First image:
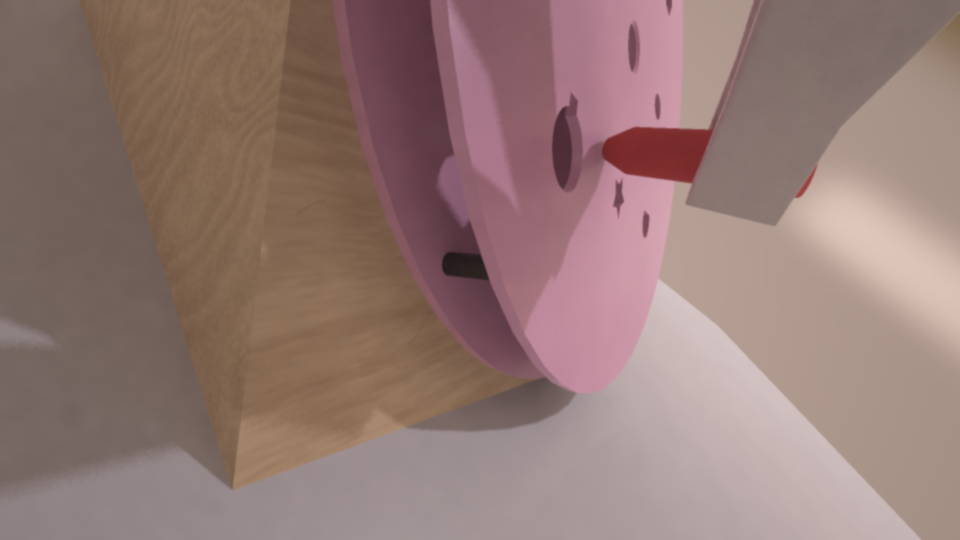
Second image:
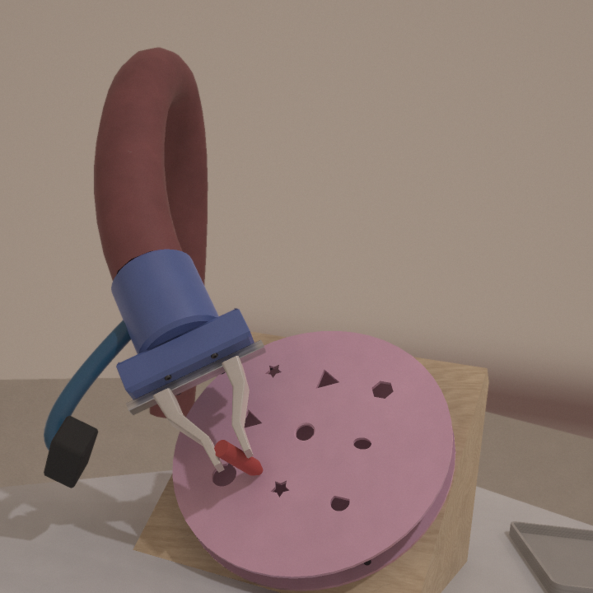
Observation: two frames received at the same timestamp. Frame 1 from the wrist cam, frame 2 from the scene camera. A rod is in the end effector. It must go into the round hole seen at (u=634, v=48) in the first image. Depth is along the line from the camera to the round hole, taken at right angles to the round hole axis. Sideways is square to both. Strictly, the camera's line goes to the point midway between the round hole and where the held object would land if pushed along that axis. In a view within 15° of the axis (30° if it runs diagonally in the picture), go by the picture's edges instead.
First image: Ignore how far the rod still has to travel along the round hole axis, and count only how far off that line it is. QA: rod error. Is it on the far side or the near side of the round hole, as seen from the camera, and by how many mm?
Near side, 33 mm
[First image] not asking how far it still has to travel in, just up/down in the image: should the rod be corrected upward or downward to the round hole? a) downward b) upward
b
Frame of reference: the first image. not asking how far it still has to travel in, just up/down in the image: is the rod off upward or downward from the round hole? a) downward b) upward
a
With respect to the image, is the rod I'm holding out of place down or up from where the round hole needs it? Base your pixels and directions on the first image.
down
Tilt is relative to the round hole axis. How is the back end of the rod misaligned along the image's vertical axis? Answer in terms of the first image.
Tilted down
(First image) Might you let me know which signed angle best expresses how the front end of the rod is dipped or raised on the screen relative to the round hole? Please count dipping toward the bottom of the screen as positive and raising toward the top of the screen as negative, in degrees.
-5°
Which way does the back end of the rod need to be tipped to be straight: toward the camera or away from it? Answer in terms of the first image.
The back end needs to be tipped away from the camera.
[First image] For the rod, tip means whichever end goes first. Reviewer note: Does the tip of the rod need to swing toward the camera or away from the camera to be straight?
The tip needs to swing 21° toward the camera.
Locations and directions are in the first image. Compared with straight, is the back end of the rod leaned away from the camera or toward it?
Toward the camera
